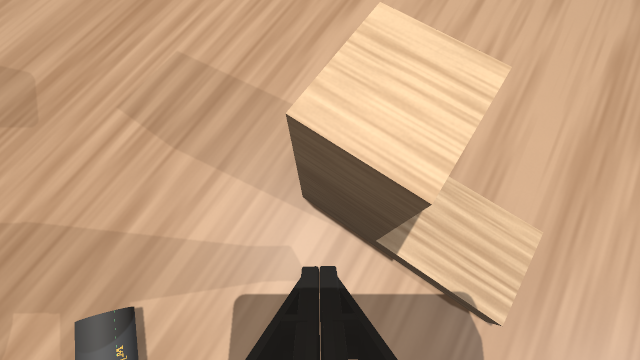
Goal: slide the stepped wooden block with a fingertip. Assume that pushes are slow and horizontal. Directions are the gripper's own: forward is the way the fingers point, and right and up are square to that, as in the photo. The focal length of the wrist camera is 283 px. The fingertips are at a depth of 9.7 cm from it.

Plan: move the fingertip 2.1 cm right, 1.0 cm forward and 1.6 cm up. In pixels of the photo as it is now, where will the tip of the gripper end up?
(376, 222)

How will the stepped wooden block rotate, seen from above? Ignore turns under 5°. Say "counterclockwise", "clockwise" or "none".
counterclockwise
